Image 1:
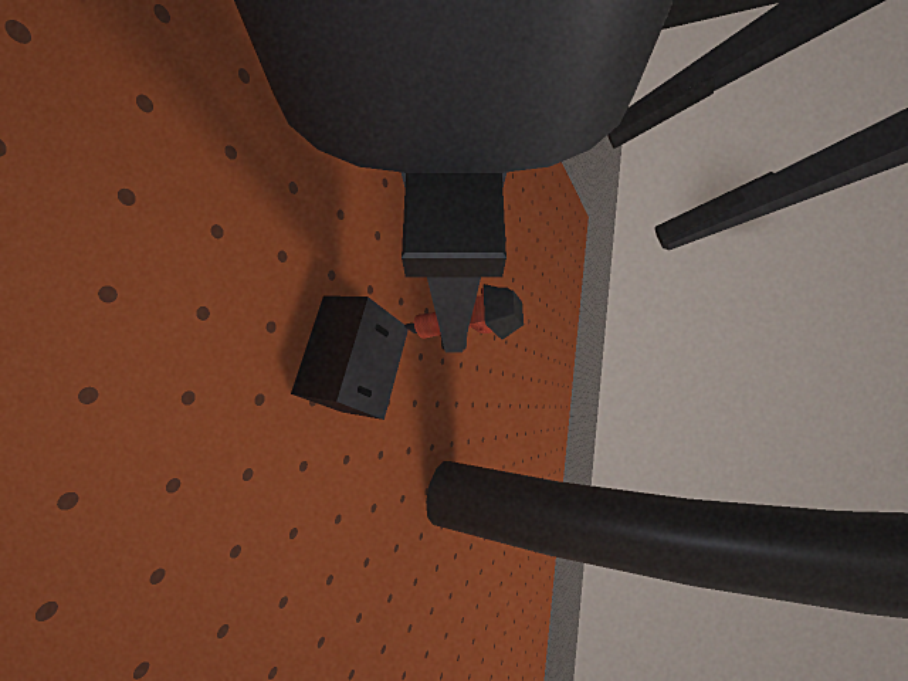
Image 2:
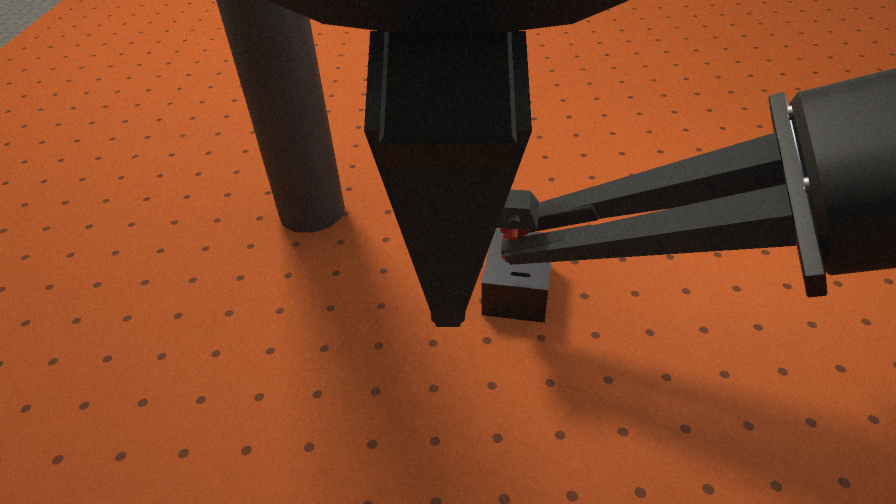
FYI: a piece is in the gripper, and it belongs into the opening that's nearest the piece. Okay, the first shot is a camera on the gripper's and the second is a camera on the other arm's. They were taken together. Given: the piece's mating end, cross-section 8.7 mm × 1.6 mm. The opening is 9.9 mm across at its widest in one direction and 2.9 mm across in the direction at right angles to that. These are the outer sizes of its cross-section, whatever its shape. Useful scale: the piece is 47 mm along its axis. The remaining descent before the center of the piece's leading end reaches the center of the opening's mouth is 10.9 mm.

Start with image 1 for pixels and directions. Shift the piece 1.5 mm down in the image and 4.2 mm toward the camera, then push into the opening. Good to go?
Not yet. Tilt the piece's rear end 13° down in the image and 4° toward the camera, pivoting on its tip. Turn it 3° clockwise, as seen from its rear end. Then make that move, and guide it straight in.
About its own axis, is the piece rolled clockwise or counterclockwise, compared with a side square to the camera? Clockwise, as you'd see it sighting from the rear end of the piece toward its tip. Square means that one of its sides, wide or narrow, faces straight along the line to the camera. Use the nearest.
Clockwise
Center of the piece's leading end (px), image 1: (409, 328)
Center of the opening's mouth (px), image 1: (382, 330)
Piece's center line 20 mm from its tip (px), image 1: (453, 320)
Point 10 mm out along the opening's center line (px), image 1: (402, 331)
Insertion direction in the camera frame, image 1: [-0.89, -0.06, 0.46]
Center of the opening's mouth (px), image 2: (520, 274)
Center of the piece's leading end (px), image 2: (513, 261)
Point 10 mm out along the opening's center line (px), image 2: (521, 259)
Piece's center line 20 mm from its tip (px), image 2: (514, 236)
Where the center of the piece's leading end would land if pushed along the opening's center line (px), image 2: (512, 277)
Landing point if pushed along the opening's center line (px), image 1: (388, 327)
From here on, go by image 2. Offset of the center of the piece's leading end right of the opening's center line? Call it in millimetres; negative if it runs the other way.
-3.6
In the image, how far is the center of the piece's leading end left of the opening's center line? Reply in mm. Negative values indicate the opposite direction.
3.6
